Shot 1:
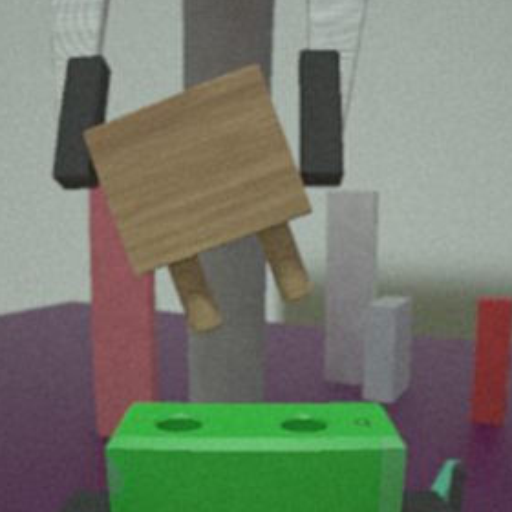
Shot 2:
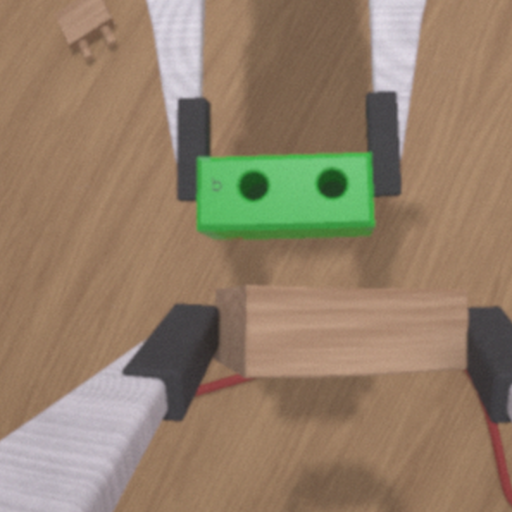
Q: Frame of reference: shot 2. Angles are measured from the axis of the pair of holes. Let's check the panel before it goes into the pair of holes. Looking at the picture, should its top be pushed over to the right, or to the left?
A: Left
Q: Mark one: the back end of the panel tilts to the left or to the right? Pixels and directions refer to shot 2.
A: right
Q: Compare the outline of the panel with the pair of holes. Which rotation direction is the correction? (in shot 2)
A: Counterclockwise
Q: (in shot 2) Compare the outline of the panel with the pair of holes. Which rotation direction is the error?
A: Clockwise
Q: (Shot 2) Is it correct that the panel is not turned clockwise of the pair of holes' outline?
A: No
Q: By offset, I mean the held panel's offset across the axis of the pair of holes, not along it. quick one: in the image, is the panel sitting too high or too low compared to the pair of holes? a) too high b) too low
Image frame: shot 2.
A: b
